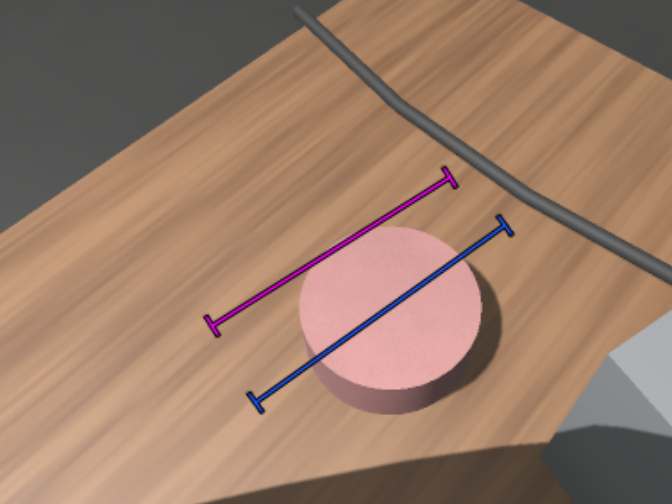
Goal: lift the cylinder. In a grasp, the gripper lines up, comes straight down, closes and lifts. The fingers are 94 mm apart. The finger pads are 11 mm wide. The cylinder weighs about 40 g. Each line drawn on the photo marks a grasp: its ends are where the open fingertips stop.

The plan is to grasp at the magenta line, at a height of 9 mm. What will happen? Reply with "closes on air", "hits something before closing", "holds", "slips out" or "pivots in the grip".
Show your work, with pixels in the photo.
Open fingertips: (212, 325) and (449, 177)
Way in: clear.
The fingers overlap it by 11 mm from their tips.
They meet a corner or a slope.
That's too steep for friction to hold.
Answer: slips out
